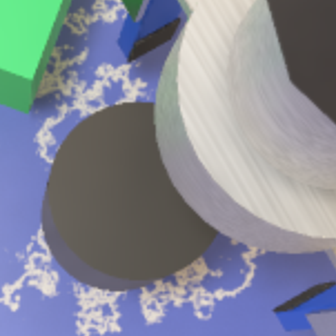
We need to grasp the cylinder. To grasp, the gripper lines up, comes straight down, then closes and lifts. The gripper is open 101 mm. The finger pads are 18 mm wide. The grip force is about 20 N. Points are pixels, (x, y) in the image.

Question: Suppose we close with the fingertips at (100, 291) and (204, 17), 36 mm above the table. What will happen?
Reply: It's held firmly, and lifts cleanly.
